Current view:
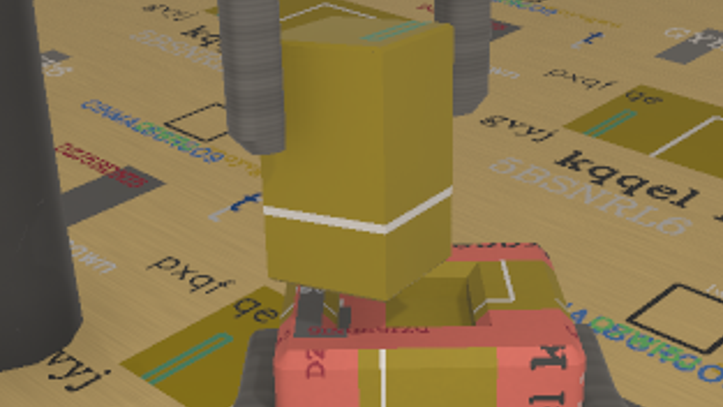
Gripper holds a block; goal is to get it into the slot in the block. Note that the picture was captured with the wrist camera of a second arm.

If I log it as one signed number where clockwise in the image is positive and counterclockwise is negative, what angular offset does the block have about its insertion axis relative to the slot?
30.1°
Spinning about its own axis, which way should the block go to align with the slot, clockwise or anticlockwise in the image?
It should go anticlockwise.
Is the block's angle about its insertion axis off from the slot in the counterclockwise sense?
No.
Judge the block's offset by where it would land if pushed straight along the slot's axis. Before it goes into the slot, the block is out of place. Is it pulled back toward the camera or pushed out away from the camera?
Pulled back
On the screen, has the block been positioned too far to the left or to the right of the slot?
It has been positioned too far to the left.
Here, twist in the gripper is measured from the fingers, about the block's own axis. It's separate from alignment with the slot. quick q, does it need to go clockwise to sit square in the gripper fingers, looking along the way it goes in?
yes
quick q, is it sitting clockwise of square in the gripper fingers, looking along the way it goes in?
no
